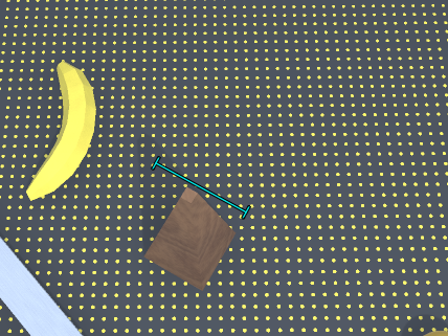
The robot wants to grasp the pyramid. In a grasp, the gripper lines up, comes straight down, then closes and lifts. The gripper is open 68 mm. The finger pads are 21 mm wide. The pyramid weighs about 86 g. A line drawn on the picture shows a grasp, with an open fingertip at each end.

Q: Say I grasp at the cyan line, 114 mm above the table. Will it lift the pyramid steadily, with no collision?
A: Yes.
